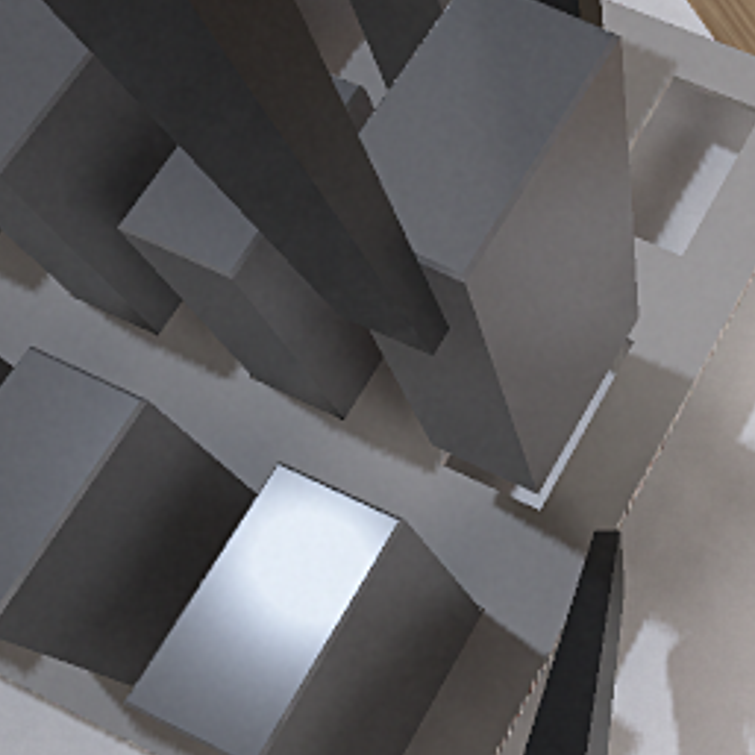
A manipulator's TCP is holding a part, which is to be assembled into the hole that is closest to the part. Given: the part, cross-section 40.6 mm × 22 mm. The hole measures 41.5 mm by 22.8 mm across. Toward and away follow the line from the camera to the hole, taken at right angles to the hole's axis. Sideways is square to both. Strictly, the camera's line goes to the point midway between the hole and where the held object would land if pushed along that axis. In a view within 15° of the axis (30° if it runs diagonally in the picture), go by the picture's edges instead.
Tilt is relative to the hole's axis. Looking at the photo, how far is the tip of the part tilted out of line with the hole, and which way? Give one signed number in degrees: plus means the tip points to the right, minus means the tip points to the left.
-2°
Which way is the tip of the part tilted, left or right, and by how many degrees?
Left, 2 degrees
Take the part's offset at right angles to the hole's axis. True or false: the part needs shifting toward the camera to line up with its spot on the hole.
False
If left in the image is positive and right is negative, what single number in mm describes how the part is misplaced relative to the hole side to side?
-1.2 mm
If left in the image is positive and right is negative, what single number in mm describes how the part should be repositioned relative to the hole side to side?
+1.2 mm
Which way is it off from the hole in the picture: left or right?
Right
